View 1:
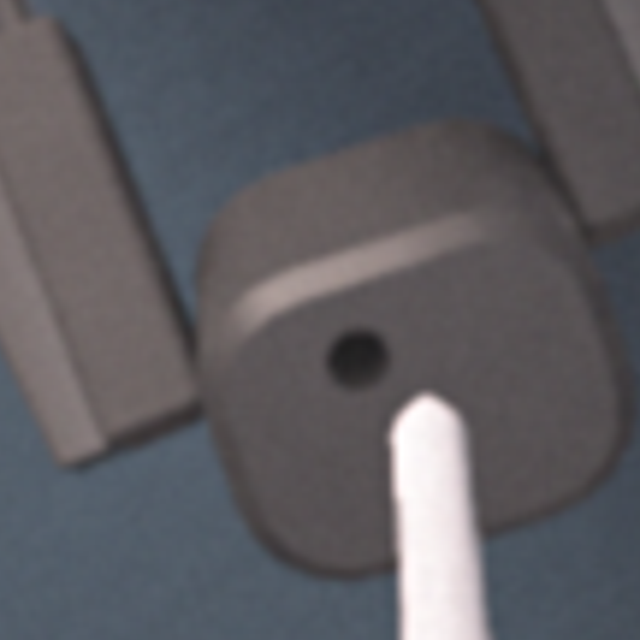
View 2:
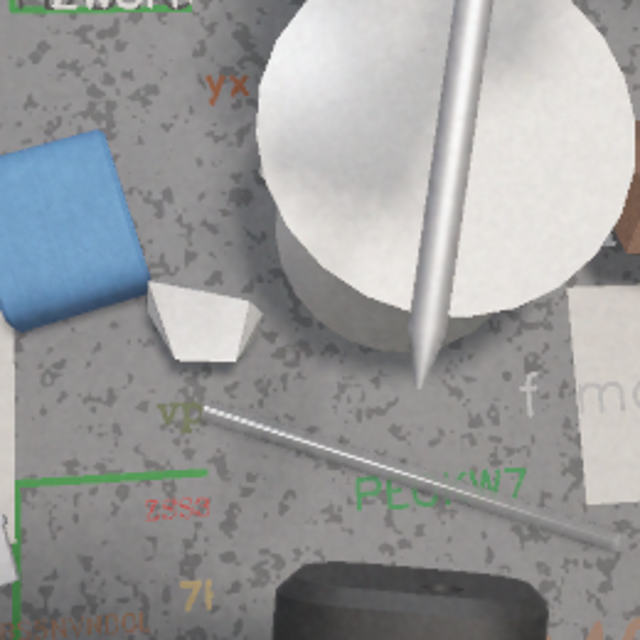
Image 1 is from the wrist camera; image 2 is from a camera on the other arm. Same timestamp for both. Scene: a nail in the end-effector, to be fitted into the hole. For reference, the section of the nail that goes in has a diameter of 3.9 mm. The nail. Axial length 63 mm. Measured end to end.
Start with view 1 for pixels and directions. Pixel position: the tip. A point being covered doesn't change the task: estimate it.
(426, 401)

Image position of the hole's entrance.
(358, 360)

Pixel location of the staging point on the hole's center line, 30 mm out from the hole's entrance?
(397, 538)

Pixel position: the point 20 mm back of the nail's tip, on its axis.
(438, 536)

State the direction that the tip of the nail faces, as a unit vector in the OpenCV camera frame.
[-0.06, -0.15, 0.99]

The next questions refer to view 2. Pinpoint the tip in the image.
(418, 389)

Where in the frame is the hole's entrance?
(442, 588)

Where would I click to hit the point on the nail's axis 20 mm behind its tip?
(447, 189)

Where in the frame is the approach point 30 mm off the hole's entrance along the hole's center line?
(465, 288)

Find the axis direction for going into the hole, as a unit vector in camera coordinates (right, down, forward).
[-0.08, 0.99, -0.08]

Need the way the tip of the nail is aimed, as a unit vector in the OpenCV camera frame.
[-0.14, 0.99, -0.06]

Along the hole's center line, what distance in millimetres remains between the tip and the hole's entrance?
19.5 mm

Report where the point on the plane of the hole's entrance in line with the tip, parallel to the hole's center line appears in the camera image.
(403, 589)

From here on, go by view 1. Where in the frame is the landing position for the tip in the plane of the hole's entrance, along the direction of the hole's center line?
(398, 298)

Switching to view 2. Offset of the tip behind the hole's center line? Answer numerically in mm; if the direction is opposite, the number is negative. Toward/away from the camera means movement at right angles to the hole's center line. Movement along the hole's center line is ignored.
-2.8

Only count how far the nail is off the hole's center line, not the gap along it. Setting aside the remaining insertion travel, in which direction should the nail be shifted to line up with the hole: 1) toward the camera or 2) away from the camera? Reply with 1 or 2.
2

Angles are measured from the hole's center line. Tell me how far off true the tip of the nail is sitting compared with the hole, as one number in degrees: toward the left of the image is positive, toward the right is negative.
4°

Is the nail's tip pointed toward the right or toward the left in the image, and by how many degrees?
Toward the left, 4°

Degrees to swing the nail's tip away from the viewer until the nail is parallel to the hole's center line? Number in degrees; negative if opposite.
-1

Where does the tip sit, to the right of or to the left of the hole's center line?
Left

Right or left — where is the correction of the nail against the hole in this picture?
Right
